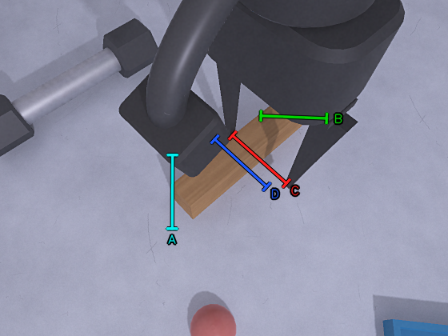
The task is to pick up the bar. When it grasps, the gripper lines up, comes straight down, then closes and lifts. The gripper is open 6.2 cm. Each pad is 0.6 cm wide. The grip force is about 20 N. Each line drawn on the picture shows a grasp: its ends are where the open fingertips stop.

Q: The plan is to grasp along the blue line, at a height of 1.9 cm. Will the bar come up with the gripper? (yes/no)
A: yes
